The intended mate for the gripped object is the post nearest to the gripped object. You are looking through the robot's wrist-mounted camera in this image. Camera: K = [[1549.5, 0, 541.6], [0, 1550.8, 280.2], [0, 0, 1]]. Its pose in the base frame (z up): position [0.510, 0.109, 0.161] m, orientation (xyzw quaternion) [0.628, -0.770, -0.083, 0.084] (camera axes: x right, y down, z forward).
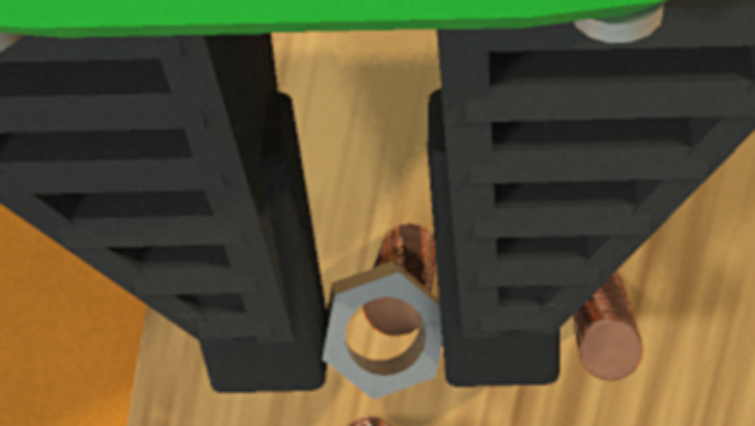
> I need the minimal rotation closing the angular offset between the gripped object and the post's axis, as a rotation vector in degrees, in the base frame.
[-10, 1, 0]
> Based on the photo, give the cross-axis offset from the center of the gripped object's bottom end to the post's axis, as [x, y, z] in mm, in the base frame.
[0.3, -1.0, 0.0]
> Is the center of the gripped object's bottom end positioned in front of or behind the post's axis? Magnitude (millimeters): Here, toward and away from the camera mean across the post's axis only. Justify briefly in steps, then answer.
Leading end at (380, 322), post at (394, 305)
Gap along the axis ≈ 3.8 mm
Pushed straight on, it lands at (383, 310)
Its miss has a component of 8.0 px away from the viewer
Scale that way ≈ 10.87 px/mm
Offset = 8.0 / 10.87 = 0.7 mm
Final answer: Behind, 0.7 mm
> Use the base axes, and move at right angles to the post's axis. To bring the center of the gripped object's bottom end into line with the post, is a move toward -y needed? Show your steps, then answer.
Move to the right ≈ 0.8 mm, along [-0.47, -0.88, 0.00]
Move away from the viewer ≈ -0.7 mm, along [-0.88, 0.47, 0.00]
y: 0.8 × -0.88 + -0.7 × 0.47 = -1.0 mm
Final answer: Yes
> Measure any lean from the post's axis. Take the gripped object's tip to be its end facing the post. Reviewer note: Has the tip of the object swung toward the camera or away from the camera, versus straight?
The tip has swung 4° away from the camera.
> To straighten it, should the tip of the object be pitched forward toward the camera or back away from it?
The tip should be pitched forward toward the camera.
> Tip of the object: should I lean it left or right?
Right.
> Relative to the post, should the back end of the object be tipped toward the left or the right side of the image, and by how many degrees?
Toward the left side, 9 degrees
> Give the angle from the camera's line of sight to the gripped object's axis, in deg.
15°
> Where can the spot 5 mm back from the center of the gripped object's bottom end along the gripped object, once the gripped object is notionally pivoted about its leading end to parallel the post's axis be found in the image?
(375, 337)
